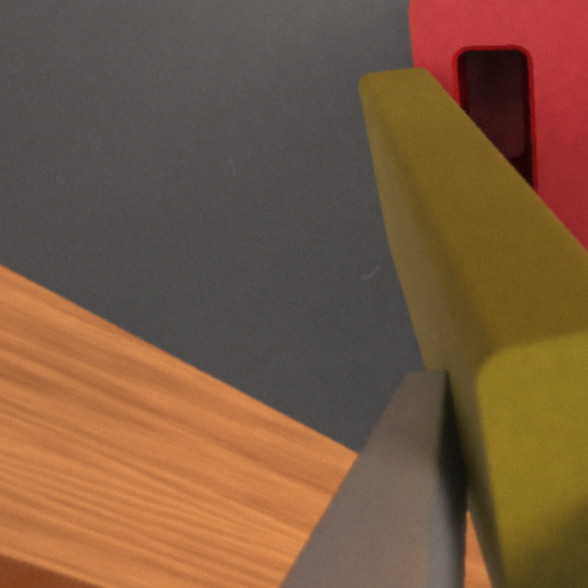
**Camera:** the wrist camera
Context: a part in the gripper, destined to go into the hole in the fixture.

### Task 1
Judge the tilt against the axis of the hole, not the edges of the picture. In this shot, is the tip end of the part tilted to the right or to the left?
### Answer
It's tilted to the left.
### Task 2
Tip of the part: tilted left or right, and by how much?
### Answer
Left by 11°
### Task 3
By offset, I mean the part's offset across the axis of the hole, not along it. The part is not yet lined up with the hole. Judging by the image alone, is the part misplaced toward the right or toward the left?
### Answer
Toward the left
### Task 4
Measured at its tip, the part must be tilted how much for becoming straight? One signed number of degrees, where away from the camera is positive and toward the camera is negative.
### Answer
-3°
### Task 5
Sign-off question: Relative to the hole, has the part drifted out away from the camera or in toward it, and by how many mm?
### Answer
Out away from the camera, 5.8 mm
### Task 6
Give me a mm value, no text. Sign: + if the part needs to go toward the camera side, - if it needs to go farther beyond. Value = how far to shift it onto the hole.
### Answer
5.8
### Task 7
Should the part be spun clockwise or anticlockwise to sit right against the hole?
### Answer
clockwise
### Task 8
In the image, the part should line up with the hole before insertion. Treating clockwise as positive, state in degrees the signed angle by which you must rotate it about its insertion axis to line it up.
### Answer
+3°
